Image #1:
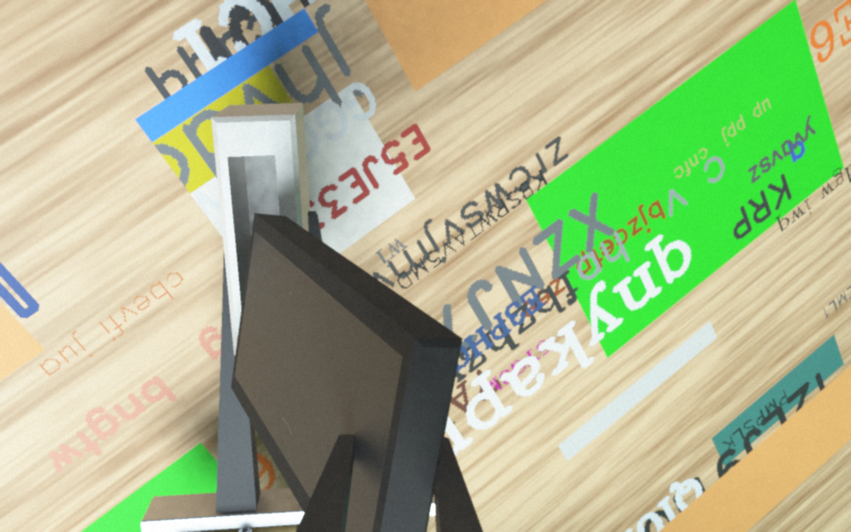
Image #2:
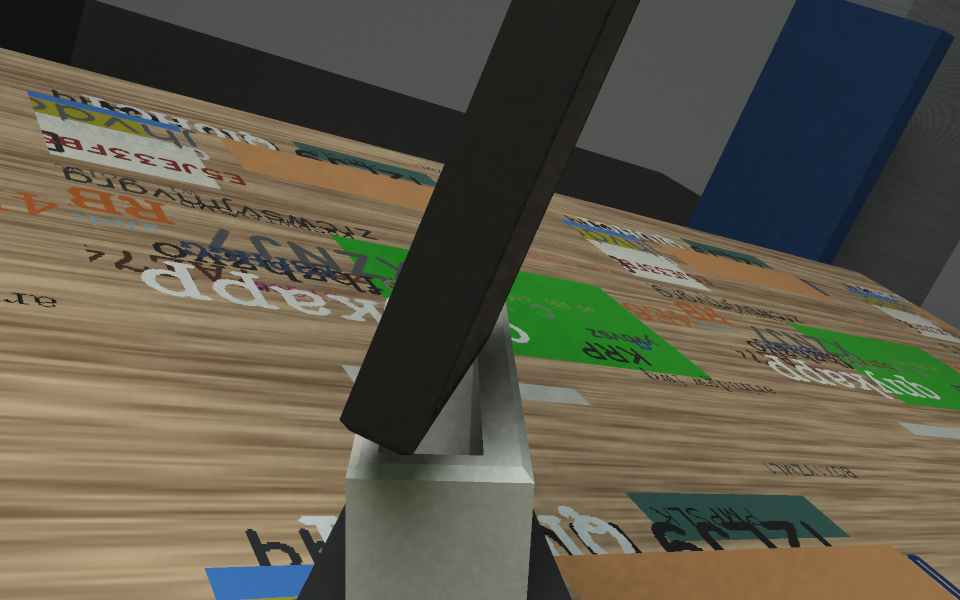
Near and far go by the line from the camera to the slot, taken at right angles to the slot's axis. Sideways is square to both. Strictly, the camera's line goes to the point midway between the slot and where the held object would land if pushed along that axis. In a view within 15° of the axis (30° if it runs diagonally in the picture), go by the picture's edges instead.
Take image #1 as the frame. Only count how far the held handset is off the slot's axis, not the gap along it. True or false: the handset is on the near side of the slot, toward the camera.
False

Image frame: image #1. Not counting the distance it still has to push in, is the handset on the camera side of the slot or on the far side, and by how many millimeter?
On the far side, 14.8 mm.

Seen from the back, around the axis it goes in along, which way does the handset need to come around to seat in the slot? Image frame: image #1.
Counterclockwise

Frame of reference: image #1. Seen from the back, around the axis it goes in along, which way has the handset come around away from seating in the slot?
Clockwise

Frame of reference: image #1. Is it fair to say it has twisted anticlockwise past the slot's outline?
No

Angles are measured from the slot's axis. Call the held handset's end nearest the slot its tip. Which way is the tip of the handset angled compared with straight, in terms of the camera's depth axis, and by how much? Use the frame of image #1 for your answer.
Away from the camera, 9°

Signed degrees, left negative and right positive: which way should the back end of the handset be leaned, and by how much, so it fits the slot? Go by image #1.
-18°

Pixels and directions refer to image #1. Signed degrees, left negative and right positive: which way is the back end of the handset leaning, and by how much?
+18°

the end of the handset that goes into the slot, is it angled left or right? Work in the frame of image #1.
left

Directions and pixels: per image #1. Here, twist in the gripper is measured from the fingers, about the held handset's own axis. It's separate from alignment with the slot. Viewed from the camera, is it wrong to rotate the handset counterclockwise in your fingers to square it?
No

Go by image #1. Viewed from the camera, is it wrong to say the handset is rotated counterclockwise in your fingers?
Yes
